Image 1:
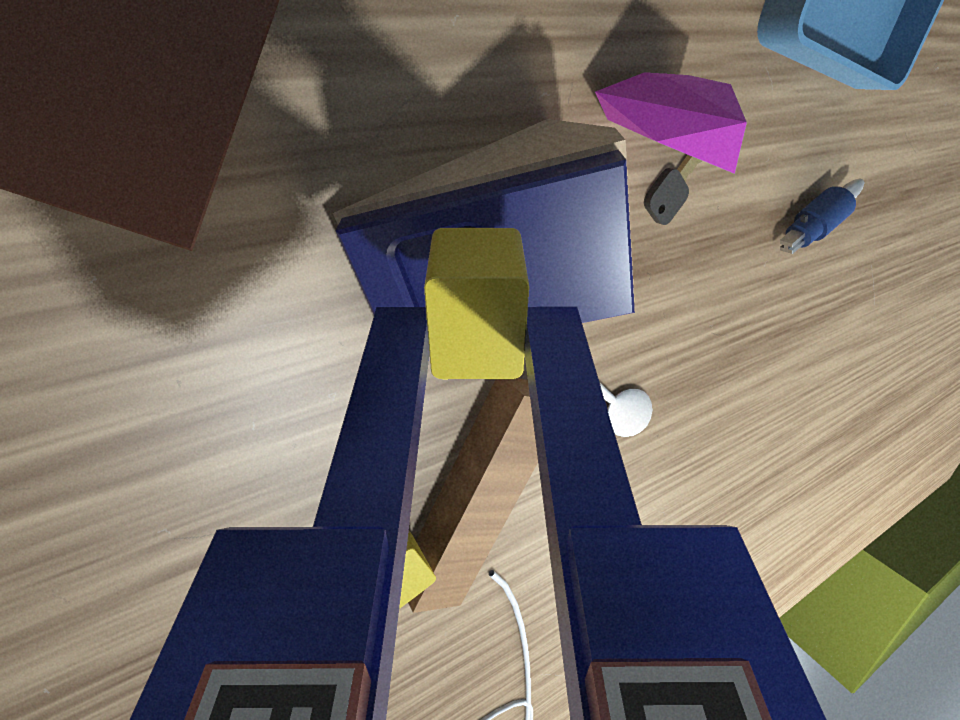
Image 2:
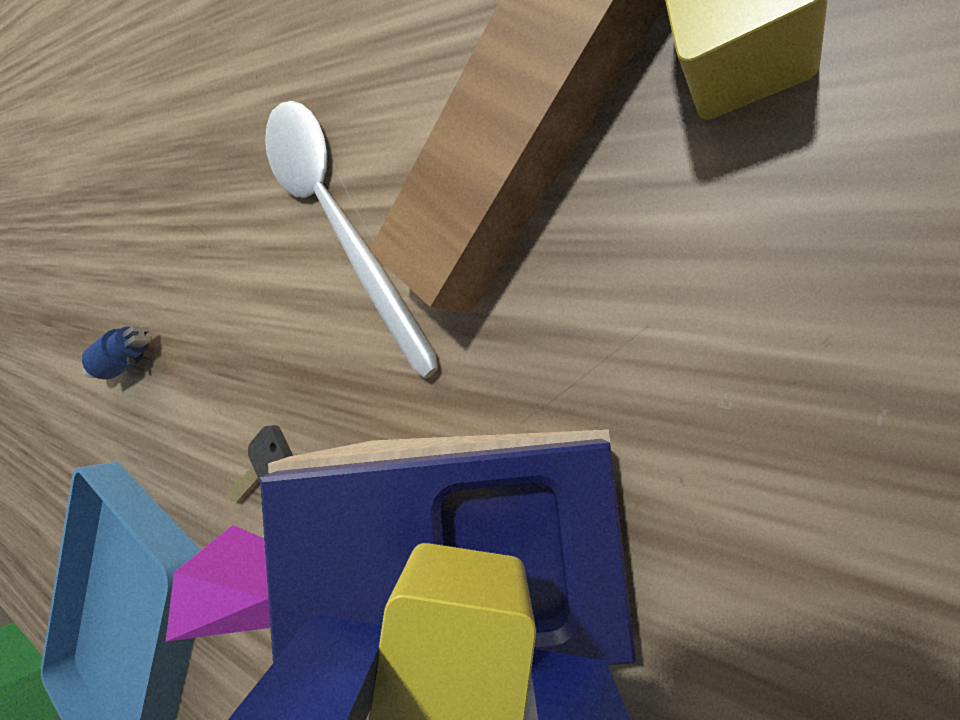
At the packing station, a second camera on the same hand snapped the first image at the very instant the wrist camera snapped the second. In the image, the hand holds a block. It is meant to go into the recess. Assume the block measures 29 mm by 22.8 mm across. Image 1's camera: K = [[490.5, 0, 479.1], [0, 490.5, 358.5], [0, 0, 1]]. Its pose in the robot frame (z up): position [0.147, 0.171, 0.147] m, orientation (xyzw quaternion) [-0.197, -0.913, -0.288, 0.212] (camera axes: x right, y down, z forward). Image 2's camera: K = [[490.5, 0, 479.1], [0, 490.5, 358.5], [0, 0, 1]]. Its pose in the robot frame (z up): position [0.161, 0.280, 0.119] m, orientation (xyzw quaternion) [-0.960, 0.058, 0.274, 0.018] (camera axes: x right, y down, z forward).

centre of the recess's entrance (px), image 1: (449, 286)
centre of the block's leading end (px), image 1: (476, 277)
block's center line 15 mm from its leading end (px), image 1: (476, 308)
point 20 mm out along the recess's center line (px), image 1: (446, 323)
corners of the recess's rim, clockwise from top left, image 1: (388, 246), (480, 225), (504, 321), (424, 337)
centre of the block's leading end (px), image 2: (459, 623)
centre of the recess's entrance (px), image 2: (504, 563)
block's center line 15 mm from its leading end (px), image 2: (453, 665)
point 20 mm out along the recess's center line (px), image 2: (507, 602)
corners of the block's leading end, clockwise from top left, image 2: (413, 540), (526, 557), (506, 707), (392, 689)
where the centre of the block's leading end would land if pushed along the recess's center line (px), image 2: (462, 599)
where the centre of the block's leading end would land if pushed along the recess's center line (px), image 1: (476, 258)
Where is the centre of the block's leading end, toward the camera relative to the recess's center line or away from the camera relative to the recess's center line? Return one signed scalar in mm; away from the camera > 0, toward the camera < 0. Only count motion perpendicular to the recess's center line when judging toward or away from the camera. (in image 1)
-10
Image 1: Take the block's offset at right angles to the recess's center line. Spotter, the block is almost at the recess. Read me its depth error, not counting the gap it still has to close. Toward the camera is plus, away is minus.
+10 mm
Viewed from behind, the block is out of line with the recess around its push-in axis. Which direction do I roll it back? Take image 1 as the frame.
Counterclockwise
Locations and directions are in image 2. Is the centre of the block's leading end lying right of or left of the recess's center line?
left
